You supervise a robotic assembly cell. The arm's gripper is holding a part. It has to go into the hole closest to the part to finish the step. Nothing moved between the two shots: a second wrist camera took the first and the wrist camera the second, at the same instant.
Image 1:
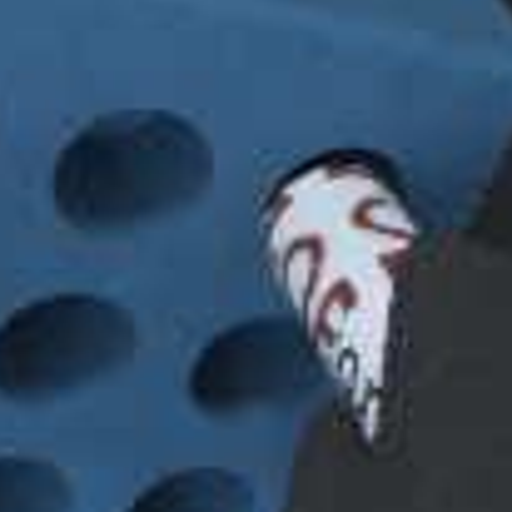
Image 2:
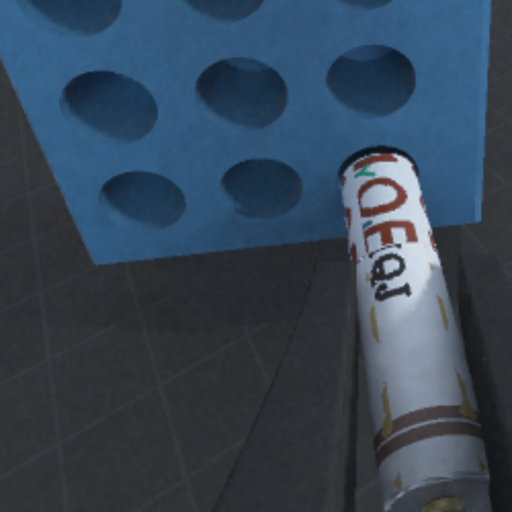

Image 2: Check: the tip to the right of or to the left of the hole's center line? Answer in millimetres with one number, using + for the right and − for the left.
0.0
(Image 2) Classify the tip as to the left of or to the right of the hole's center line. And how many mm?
0.0 mm
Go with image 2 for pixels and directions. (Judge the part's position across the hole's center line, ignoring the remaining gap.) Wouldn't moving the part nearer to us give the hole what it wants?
No
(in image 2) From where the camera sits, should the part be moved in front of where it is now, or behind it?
behind
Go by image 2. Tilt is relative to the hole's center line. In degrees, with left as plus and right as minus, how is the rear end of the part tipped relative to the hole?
-3°
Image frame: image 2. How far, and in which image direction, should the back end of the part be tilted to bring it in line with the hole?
3° to the left
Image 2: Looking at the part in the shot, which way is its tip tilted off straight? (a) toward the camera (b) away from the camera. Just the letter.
a
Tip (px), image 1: (326, 221)
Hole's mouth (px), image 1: (336, 209)
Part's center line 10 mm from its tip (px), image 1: (362, 278)
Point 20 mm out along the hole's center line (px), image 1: (399, 334)
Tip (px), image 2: (378, 178)
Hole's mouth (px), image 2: (378, 177)
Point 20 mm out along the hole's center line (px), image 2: (389, 265)
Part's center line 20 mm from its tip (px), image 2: (396, 273)
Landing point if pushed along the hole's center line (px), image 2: (377, 169)
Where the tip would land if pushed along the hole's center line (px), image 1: (319, 207)
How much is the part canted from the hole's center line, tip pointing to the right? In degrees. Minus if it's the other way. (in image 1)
-4
